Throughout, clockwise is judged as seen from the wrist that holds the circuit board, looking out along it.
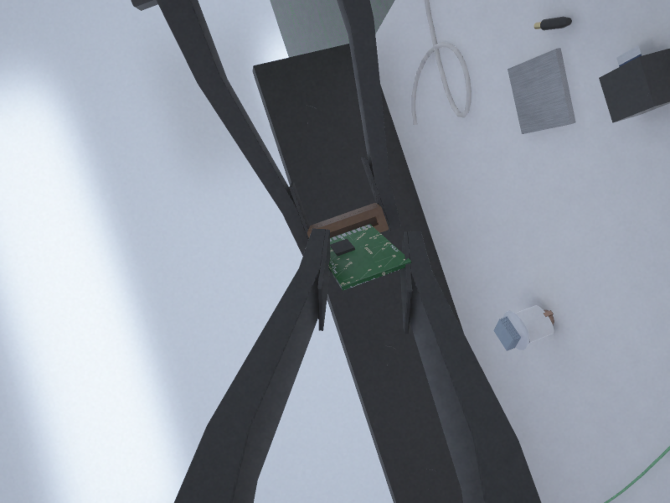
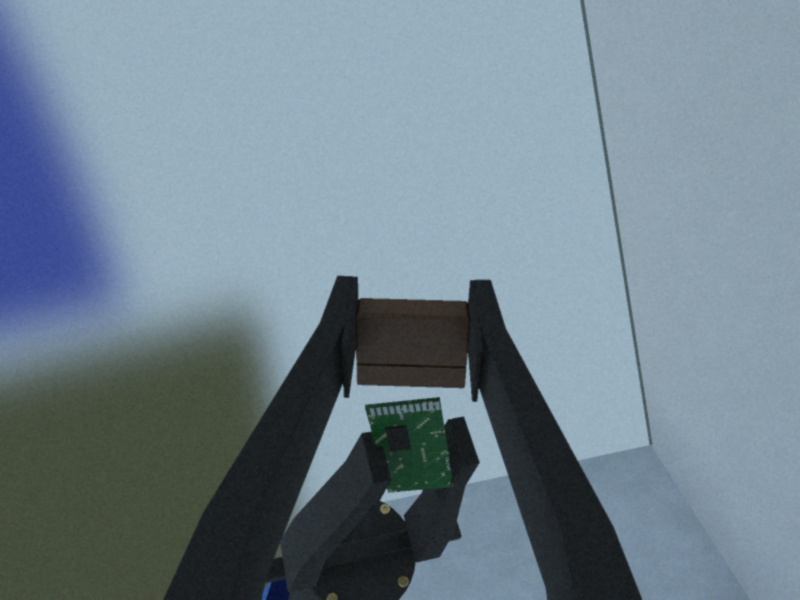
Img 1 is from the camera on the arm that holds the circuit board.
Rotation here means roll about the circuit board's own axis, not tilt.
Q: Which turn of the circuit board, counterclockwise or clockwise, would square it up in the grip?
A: clockwise
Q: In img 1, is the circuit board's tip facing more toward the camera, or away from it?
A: away
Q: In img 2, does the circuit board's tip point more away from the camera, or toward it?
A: toward
